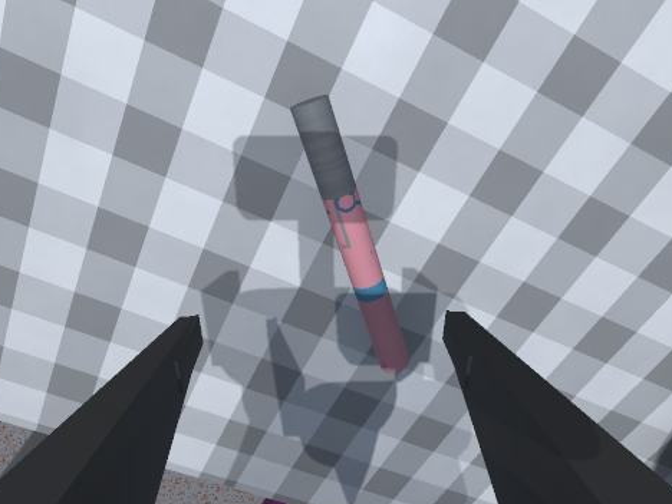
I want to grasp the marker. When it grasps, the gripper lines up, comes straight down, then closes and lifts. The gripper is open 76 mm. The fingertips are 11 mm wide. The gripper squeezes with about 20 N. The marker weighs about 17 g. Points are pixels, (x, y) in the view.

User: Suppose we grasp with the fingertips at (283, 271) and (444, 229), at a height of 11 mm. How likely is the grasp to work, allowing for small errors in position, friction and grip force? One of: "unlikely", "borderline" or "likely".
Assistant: borderline
